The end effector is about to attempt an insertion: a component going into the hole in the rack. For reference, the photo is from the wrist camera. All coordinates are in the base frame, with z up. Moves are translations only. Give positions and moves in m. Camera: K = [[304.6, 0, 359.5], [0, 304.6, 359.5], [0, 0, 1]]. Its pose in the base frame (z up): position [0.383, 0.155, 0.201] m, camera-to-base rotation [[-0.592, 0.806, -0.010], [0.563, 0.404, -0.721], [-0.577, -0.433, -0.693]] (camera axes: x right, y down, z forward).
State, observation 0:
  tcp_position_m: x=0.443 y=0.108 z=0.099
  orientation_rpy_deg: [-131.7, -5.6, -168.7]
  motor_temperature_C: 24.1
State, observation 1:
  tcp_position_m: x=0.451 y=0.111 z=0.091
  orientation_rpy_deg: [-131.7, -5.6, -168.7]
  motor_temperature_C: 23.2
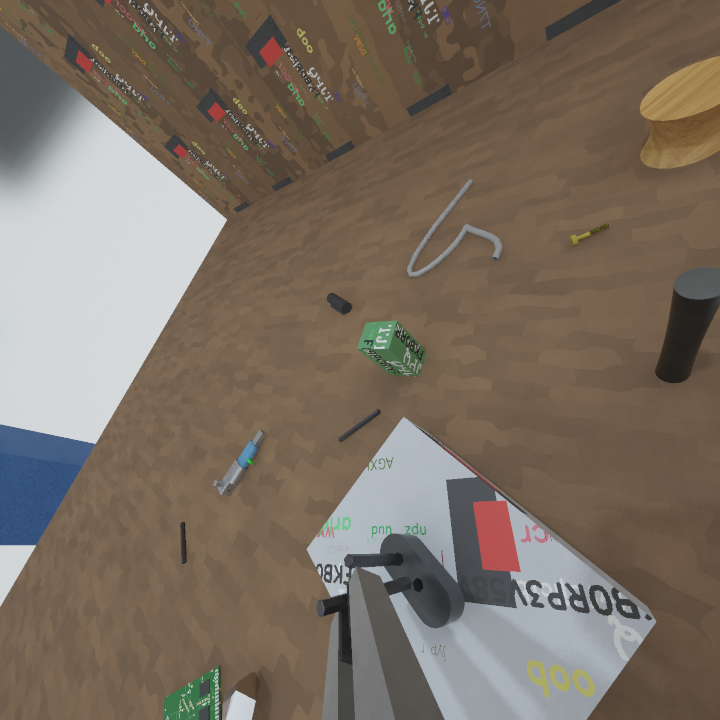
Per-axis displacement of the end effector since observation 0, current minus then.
x=0.008 y=0.003 z=-0.008
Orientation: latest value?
[-131.7, -5.6, -168.7]
